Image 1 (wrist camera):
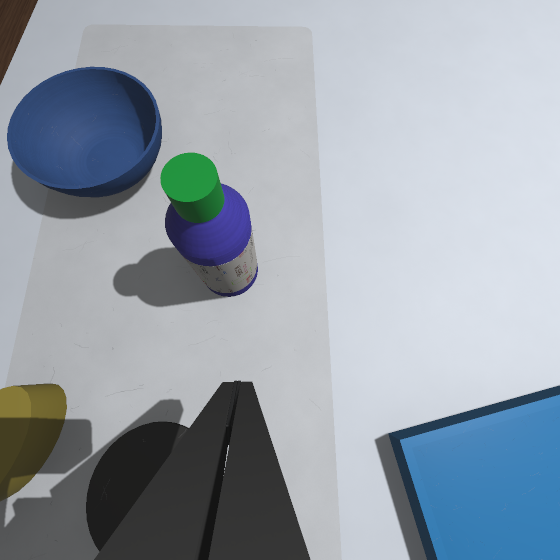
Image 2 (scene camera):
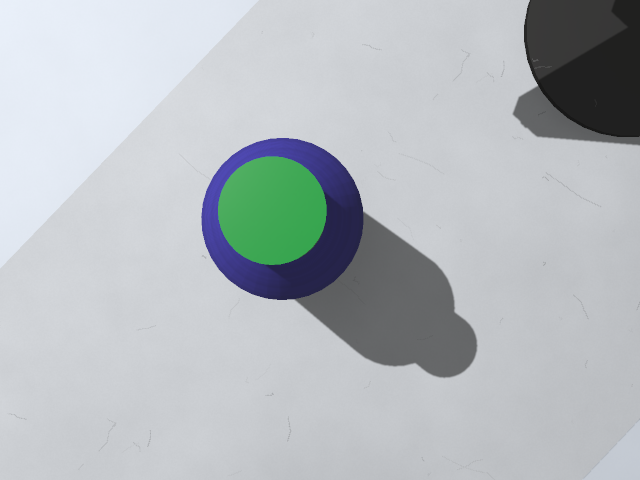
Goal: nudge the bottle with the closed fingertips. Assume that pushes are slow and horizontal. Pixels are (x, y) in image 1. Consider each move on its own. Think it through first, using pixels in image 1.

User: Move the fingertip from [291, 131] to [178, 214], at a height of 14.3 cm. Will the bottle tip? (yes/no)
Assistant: Center of mass: [218, 244]
The push is 14.3 cm up, and the edge of the base is 2.7 cm past the center of mass.
Tipping takes table friction over about 0.2, and most tables have more.
Answer: yes

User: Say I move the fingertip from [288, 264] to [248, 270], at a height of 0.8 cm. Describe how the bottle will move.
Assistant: Center of mass: [218, 244]
The push is 0.8 cm up, and the edge of the base is 2.7 cm past the center of mass.
Tipping takes table friction over about 3.4, and most tables have less.
Answer: It slides along, and stays upright.

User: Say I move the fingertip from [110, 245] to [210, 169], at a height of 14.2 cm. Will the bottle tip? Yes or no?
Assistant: Center of mass: [218, 244]
The push is 14.2 cm up, and the edge of the base is 2.7 cm past the center of mass.
Tipping takes table friction over about 0.2, and most tables have more.
Answer: Yes

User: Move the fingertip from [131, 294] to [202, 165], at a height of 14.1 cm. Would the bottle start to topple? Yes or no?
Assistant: Center of mass: [218, 244]
The push is 14.1 cm up, and the edge of the base is 2.7 cm past the center of mass.
Tipping takes table friction over about 0.2, and most tables have more.
Answer: Yes
